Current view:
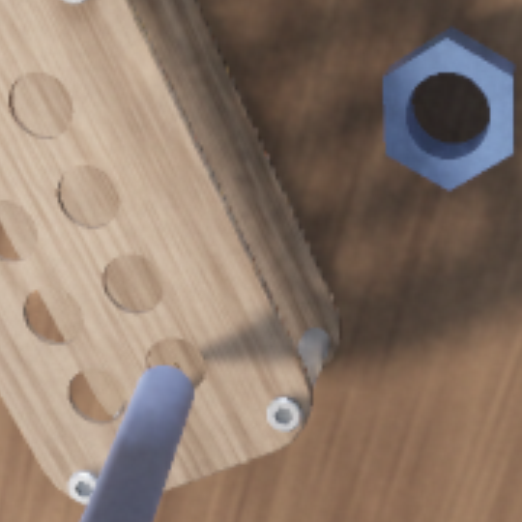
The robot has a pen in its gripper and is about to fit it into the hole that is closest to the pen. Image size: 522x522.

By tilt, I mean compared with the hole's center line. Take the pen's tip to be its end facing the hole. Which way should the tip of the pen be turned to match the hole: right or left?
Right
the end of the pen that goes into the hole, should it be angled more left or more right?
right
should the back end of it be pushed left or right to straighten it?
left
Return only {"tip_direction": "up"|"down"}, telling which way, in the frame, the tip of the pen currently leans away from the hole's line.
{"tip_direction": "up"}
